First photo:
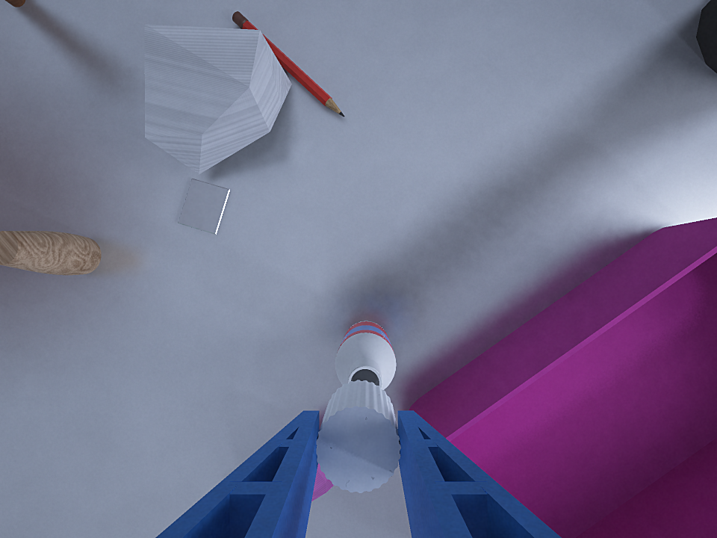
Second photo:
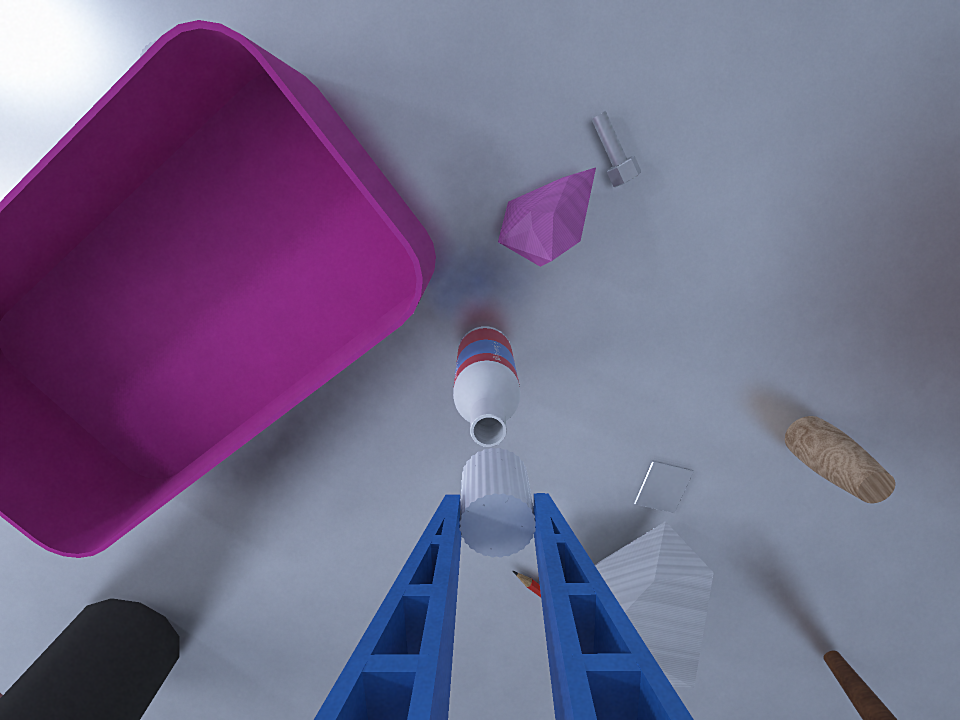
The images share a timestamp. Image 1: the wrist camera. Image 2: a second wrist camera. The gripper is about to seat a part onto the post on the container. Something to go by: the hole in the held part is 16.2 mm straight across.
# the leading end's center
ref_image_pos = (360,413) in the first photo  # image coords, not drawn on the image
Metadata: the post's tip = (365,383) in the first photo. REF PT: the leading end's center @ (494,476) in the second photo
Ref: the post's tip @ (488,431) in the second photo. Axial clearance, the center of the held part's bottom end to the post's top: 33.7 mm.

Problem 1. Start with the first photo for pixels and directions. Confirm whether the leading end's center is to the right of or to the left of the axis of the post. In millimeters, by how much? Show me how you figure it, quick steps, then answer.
Leading end at (360,413), post at (365,383)
Gap along the axis ≈ 33.7 mm
Pushed straight on, it lands at (361,385)
Its miss has a component of 3.1 px to the left
Scale that way ≈ 2.43 px/mm
Offset = 3.1 / 2.43 = 1.3 mm
Final answer: left, 1.3 mm
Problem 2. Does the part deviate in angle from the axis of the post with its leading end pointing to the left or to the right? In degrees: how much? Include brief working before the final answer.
Leading end at (360,413)
20 mm back along its center line: (358,440)
If it were straight, that would be at (358,440)
The difference has a component of 0.0 px to the left
At about 3.75 px/mm, that's 0.0 / 3.75 = 0.0 mm
Its rear end leans asin(0.0 / 20) = 0° that way
Final answer: 0°
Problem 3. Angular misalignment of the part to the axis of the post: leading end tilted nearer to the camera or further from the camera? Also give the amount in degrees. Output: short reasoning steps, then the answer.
Leading end at (360,413)
20 mm back along its center line: (358,440)
If it were straight, that would be at (358,440)
The difference has a component of 0.0 px further from the camera
At about 3.81 px/mm, that's 0.0 / 3.81 = 0.0 mm
Its rear end leans asin(0.0 / 20) = 0° that way
Final answer: 0°
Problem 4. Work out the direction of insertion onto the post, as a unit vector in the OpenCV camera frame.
[0.03, 0.04, 1.00]
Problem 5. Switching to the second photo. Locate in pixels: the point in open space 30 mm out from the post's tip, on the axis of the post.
(490,472)
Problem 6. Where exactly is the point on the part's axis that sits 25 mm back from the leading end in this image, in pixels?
(497,525)
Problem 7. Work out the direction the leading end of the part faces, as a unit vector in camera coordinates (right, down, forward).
[-0.01, -0.33, 0.94]
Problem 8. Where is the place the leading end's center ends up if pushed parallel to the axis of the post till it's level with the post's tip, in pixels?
(491,429)
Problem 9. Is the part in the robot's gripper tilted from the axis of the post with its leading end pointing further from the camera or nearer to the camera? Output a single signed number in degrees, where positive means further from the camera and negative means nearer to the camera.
0
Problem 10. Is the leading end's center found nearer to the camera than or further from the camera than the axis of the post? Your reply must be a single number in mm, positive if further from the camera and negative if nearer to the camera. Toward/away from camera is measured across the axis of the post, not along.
-0.6
